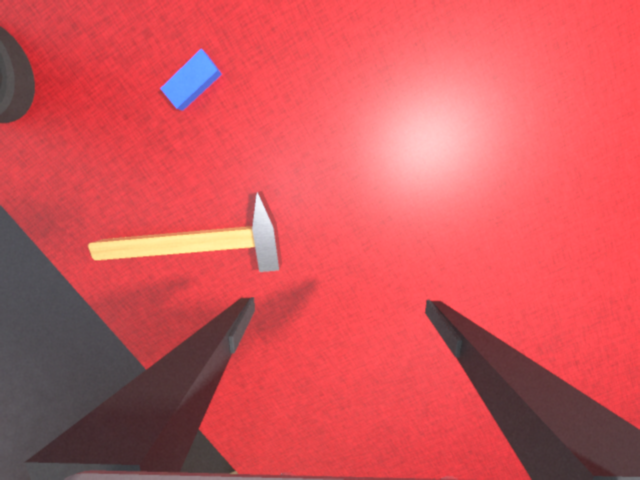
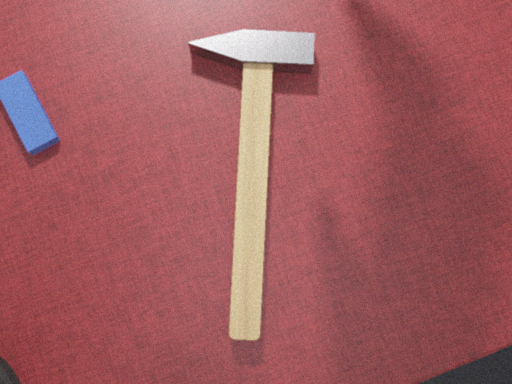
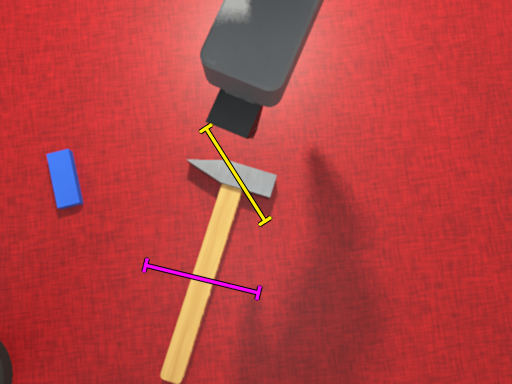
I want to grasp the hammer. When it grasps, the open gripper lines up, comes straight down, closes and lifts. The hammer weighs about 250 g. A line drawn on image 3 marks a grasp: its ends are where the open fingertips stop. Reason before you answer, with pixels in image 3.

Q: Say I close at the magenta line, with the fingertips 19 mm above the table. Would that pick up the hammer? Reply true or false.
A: Open fingertips: (145, 265) and (258, 292)
Way in: clear.
Between the pads: nothing. They close 3 mm short of it.
Answer: false
